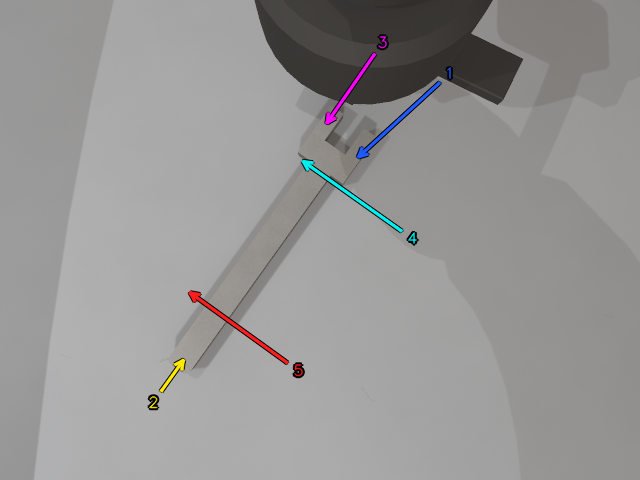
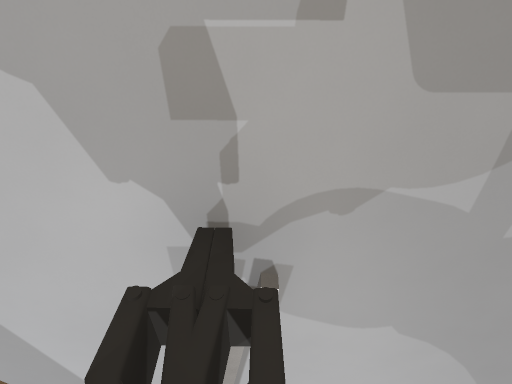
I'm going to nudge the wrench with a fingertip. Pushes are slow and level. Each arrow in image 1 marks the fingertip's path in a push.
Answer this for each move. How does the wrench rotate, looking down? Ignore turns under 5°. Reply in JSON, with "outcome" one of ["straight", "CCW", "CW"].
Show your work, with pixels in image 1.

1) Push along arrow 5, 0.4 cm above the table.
Center of mass: (275, 232)
Path: (286, 362) to (190, 293)
Looking along the push, its line passes 5.6 cm left of the center of mass.
Pushing on the left turns it clockwise.
Answer: {"outcome": "CW"}
